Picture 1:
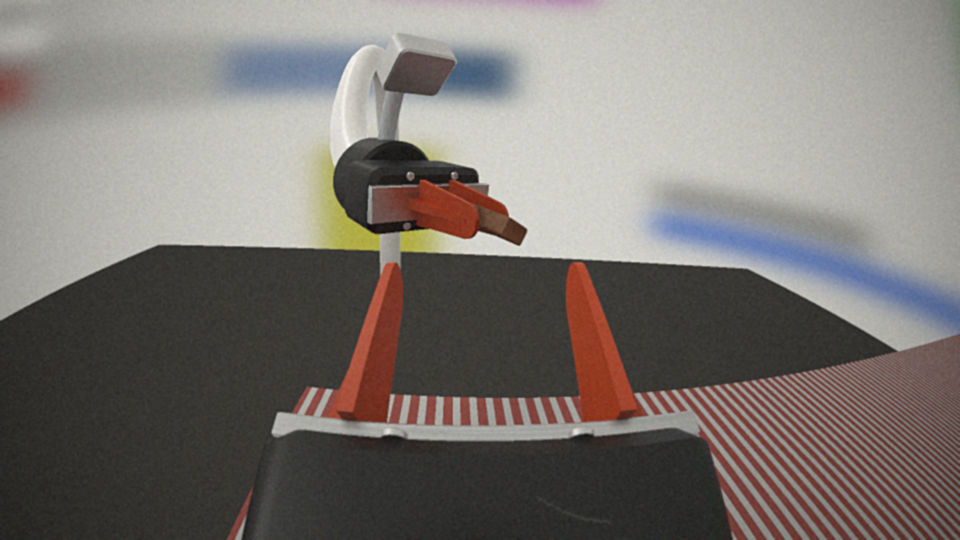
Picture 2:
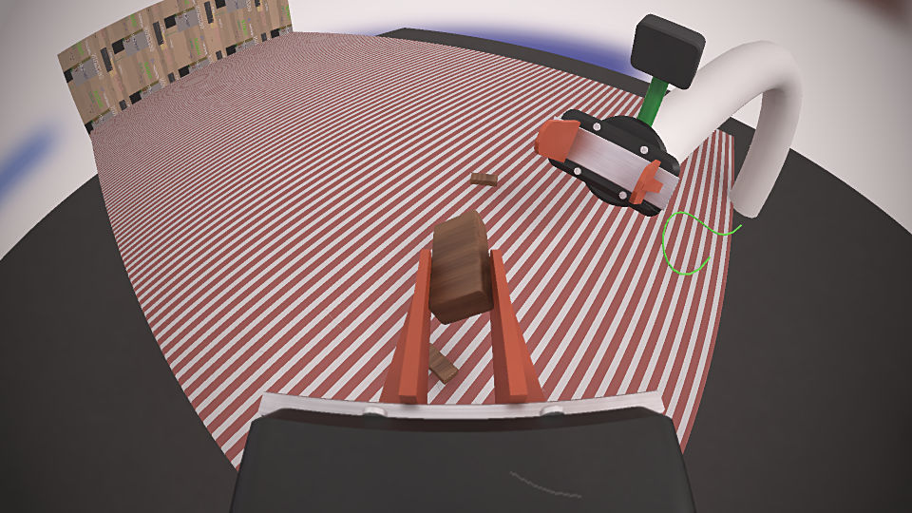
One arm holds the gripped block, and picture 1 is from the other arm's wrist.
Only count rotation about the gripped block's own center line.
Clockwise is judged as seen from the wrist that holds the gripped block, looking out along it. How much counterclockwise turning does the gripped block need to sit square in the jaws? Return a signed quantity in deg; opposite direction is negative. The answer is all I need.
-27.1

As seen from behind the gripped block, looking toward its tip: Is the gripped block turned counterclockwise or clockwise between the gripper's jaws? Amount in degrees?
27.1° counterclockwise
